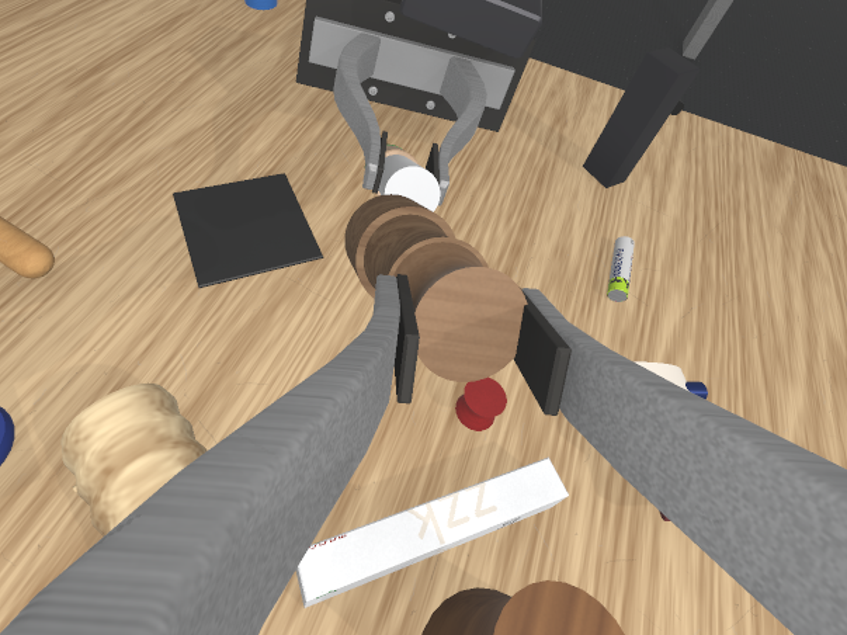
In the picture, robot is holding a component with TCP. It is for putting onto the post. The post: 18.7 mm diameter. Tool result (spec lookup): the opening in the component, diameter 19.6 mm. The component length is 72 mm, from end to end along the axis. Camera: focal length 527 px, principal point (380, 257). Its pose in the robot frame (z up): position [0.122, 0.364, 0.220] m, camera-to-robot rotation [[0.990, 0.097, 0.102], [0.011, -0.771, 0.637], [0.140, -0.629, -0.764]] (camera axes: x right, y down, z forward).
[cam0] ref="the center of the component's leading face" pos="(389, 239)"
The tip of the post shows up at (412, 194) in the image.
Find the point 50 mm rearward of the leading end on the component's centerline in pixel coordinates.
(436, 288)
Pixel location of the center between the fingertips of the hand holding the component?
(454, 305)
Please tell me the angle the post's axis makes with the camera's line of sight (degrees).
11°
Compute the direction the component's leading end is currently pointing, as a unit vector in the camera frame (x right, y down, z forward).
[-0.18, -0.24, 0.95]
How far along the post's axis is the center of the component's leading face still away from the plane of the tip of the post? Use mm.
Hard to tell from nearly end-on: probably 11 to 30 mm. A look from the side would settle it.
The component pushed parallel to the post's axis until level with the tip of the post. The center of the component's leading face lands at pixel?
(384, 226)
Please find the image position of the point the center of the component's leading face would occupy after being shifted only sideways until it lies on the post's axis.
(420, 203)
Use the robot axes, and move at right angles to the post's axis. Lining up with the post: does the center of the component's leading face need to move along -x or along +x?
+x
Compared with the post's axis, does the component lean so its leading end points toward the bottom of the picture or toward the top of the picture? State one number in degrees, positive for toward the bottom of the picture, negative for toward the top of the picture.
1
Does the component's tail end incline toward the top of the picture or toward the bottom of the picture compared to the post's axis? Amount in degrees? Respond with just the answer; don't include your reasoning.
Up, 1°
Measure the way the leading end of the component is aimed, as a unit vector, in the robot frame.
[-0.11, 0.79, -0.60]
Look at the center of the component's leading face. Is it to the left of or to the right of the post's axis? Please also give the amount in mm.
Left, 9.4 mm
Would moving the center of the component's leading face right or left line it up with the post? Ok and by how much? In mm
Right, 9.4 mm
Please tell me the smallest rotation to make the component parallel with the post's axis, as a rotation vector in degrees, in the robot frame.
[2, -4, -5]
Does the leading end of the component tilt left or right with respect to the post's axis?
Left
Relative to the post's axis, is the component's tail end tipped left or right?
Right
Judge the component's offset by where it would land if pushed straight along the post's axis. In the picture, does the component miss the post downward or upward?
It misses downward in the picture.
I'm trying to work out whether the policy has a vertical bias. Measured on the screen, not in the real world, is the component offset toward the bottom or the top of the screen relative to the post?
Bottom
